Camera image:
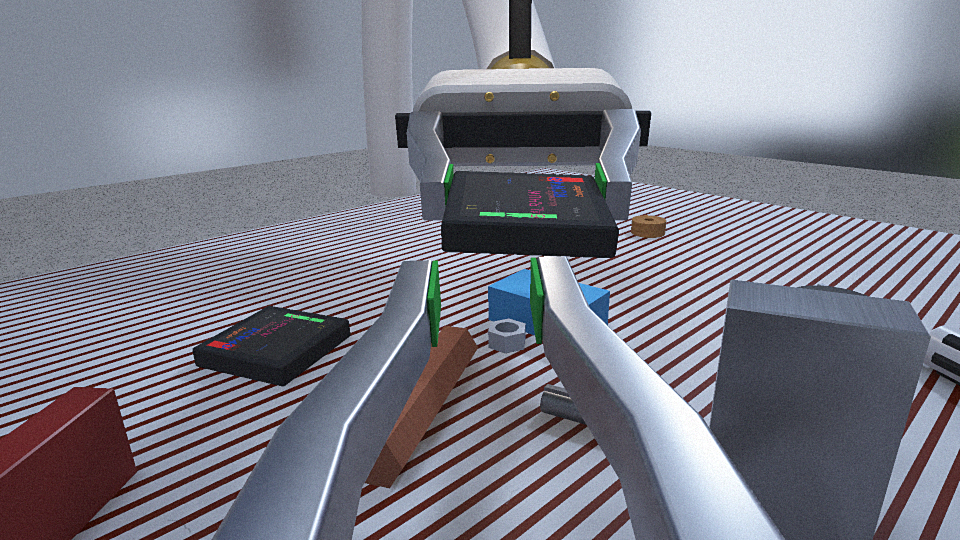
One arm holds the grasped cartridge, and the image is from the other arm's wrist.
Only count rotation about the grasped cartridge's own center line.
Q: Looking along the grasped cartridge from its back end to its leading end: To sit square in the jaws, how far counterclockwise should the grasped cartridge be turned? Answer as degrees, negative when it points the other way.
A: -3

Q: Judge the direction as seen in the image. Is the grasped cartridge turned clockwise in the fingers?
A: Yes

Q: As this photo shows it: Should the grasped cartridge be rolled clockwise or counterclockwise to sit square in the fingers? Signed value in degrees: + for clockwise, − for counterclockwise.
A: -3
